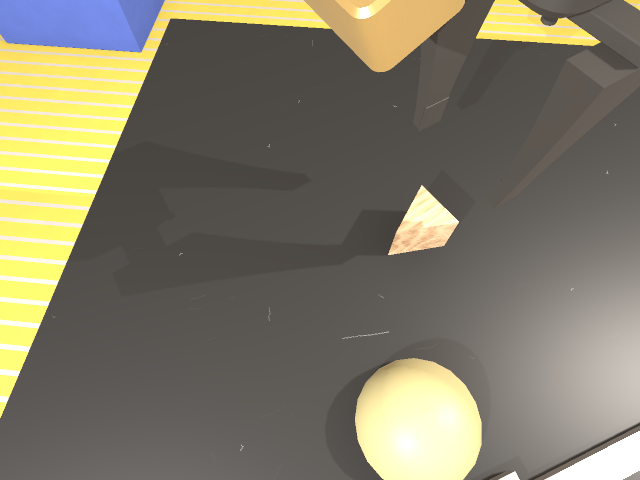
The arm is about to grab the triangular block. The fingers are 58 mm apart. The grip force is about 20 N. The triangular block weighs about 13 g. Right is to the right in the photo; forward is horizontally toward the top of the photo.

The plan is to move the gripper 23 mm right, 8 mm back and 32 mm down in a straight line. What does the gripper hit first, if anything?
Nothing
